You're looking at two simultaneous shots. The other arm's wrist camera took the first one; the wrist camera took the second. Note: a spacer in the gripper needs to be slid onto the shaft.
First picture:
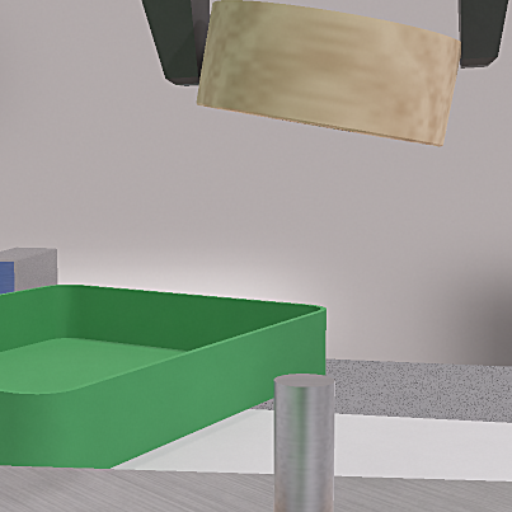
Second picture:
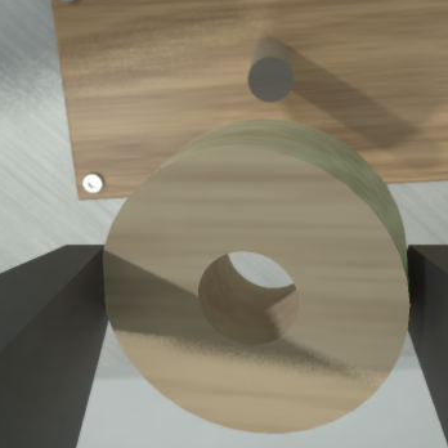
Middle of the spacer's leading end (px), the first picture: [318, 125]
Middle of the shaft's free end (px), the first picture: [304, 380]
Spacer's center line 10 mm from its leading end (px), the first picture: [329, 66]
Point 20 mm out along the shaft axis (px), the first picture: [305, 252]
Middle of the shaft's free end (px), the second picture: [270, 79]
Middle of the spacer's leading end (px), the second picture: [269, 248]
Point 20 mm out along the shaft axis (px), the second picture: [270, 96]
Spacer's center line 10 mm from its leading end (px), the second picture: [257, 276]
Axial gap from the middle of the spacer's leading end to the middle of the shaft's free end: 0.0392 m
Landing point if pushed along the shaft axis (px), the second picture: [270, 176]
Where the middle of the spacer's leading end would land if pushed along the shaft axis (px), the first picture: [316, 354]
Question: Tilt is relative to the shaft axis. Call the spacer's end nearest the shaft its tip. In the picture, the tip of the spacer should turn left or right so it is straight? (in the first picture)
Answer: right
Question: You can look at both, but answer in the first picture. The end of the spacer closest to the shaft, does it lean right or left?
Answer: It leans left.
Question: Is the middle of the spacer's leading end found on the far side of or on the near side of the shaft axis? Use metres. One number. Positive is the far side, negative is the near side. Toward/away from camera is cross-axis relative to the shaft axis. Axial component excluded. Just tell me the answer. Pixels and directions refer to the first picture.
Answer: 0.0206
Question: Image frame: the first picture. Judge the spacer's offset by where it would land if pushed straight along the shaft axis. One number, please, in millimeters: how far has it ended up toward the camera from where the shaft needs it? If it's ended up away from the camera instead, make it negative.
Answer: -20.6 mm
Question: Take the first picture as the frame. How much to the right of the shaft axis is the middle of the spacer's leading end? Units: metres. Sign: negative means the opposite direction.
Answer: 0.0019
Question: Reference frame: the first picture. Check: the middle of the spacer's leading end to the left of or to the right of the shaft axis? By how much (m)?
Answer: Right, 0.0019 m
